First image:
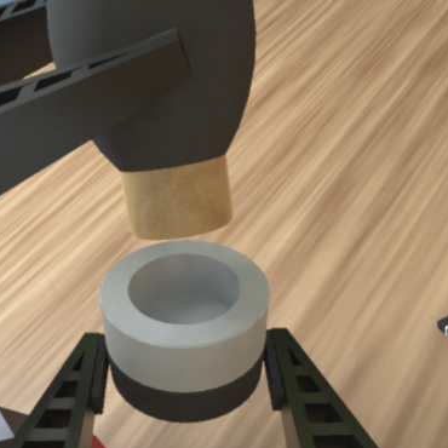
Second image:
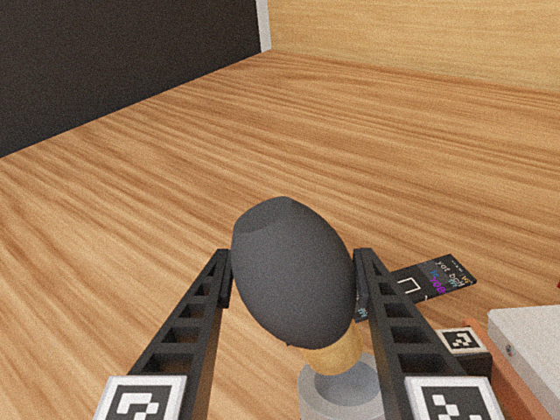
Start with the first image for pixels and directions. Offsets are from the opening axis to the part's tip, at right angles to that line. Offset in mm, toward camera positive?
-3.4 mm

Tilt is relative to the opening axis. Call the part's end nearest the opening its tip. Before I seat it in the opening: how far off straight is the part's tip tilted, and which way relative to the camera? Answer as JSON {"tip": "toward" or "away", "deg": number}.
{"tip": "toward", "deg": 20}

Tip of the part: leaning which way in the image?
Right

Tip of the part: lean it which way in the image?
Left
